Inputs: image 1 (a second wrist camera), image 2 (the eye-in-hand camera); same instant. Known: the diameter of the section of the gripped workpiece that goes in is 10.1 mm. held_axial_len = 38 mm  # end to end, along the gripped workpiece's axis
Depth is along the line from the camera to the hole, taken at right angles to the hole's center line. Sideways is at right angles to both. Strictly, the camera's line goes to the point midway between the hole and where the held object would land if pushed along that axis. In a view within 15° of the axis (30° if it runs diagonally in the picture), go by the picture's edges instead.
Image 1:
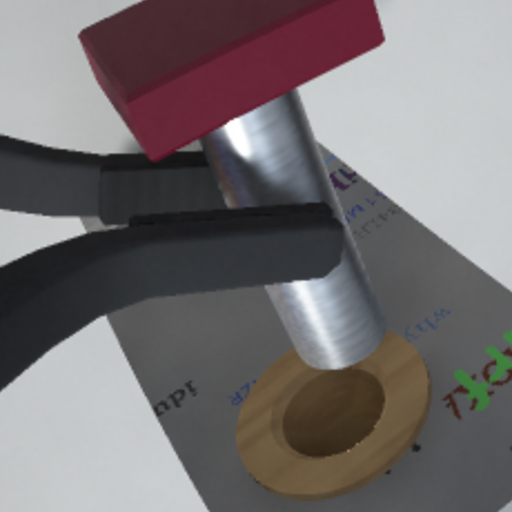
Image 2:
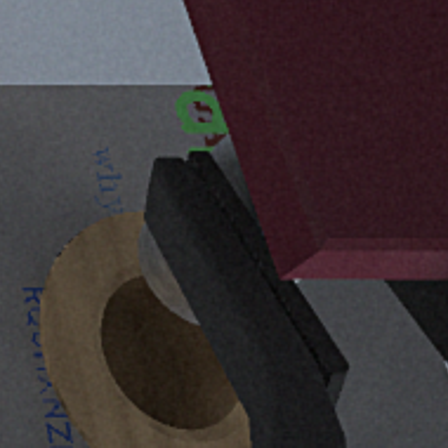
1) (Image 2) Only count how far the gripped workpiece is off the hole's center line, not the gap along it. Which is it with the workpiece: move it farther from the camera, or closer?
Move it closer to the camera, 2.5 mm.

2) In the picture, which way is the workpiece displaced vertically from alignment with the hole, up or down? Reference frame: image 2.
Up

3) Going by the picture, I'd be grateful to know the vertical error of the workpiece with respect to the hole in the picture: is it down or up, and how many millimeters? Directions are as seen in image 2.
Up, 4.7 mm

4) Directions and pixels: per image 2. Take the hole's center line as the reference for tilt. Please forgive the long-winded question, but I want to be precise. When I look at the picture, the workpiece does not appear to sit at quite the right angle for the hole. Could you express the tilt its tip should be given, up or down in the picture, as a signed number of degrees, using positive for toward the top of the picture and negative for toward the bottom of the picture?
+4°
